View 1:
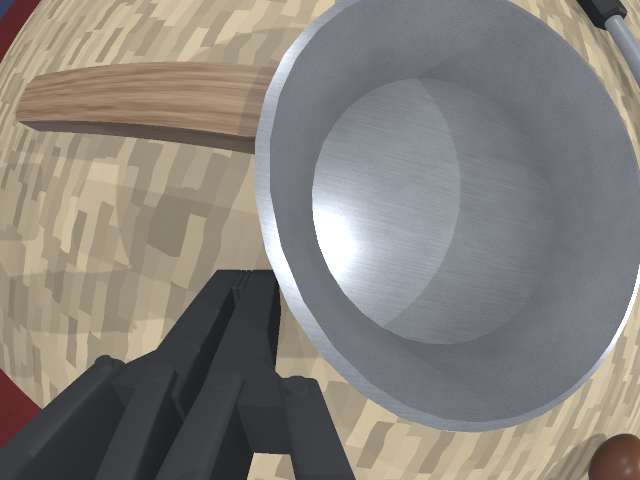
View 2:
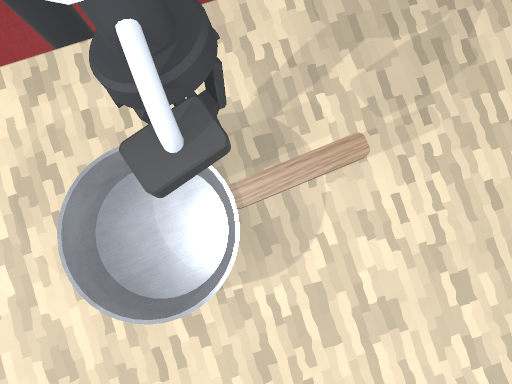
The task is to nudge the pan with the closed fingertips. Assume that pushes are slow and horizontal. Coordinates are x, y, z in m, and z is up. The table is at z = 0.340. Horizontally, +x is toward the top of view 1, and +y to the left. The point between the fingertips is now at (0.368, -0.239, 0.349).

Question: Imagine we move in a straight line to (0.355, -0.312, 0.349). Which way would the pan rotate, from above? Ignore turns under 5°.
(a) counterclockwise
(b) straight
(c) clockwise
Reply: a

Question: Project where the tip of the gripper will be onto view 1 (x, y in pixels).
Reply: (434, 321)

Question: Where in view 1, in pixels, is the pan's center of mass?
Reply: (457, 188)

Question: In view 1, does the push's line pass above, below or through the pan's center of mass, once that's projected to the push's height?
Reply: Below it

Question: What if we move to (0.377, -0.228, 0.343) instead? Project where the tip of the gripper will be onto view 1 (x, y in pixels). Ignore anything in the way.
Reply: (228, 267)
